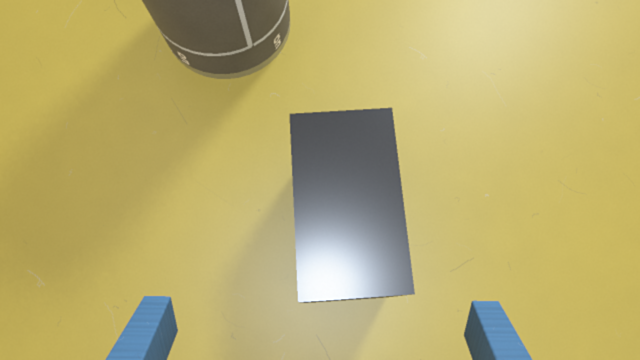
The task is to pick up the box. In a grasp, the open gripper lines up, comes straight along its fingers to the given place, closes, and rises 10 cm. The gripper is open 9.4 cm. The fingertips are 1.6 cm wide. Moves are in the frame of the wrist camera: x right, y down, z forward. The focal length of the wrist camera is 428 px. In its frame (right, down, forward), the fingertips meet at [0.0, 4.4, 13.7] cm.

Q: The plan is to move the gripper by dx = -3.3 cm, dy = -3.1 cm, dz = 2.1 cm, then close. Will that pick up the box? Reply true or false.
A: false

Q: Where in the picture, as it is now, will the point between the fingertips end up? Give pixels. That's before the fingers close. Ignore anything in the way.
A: [230, 214]

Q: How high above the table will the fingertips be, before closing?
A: 3.9 cm

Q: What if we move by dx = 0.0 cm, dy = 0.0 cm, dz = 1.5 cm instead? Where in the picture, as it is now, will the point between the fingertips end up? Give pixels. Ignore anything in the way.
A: [320, 303]

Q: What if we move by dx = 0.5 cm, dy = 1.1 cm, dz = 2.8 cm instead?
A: [332, 323]
